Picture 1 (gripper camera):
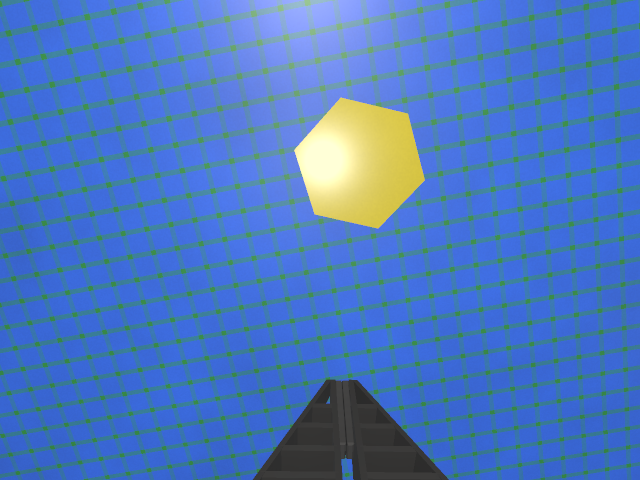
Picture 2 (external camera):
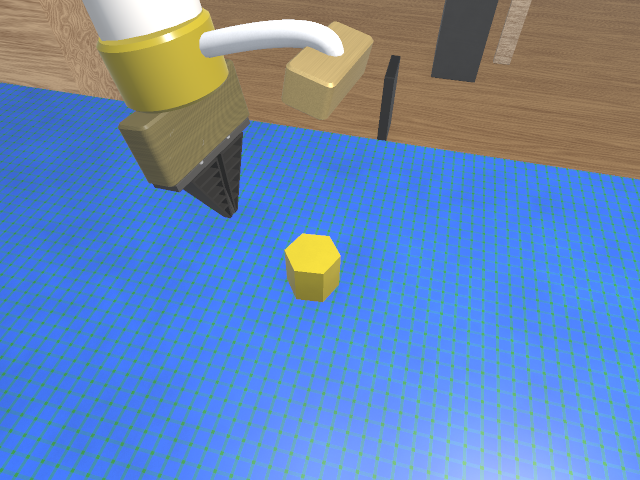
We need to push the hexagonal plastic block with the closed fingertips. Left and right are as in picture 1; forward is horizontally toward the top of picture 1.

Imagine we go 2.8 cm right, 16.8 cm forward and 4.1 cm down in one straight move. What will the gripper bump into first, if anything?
The hexagonal plastic block
